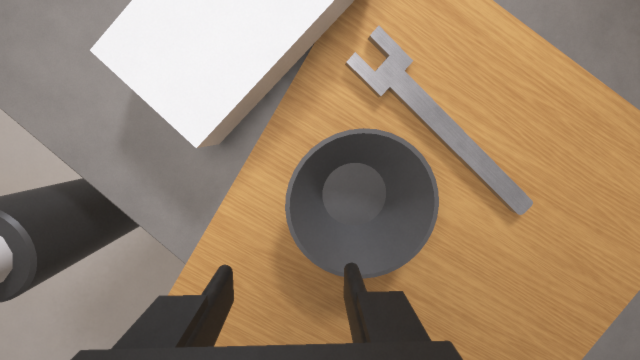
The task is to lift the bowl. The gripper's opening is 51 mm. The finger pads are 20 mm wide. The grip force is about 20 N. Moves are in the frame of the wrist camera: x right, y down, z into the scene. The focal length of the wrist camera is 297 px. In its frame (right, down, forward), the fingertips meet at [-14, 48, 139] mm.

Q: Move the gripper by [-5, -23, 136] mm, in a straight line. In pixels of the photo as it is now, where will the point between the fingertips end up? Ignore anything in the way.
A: [299, 206]

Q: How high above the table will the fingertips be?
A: -3 mm

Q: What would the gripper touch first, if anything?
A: The bowl
